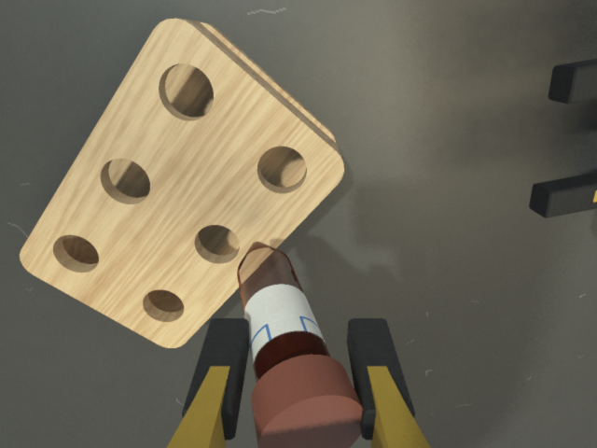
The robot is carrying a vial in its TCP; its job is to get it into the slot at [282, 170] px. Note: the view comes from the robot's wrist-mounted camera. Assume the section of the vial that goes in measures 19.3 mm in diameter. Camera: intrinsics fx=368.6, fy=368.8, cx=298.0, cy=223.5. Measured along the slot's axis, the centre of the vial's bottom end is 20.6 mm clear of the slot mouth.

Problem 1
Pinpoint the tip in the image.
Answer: (257, 246)
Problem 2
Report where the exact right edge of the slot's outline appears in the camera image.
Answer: (306, 174)
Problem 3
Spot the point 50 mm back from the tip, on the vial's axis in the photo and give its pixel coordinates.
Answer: (284, 338)
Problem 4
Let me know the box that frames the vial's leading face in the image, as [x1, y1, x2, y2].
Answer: [251, 241, 263, 252]
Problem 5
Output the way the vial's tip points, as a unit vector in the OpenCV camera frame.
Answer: [-0.25, -0.44, 0.86]
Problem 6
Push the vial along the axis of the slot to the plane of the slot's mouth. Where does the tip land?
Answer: (261, 223)
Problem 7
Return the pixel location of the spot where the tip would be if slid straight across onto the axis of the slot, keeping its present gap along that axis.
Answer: (279, 189)
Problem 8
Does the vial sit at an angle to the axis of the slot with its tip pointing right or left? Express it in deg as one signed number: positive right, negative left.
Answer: -14
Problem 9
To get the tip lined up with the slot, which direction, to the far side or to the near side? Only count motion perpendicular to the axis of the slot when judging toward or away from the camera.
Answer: Near side
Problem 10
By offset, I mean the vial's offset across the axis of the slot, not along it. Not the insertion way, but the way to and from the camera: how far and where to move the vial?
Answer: 25 mm closer to the camera
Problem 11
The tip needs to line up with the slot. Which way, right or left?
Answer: Right
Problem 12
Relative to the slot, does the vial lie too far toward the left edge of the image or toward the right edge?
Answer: It lies too far toward the left edge.
